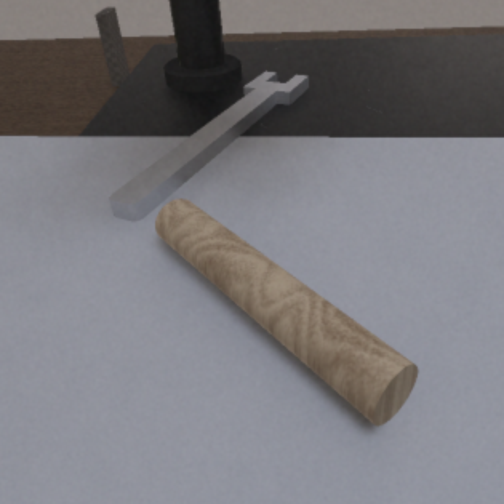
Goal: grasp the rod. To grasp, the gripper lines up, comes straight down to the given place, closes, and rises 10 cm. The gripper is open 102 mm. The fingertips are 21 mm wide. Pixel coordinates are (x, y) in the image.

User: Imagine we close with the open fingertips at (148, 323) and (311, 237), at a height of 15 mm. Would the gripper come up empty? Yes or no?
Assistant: No
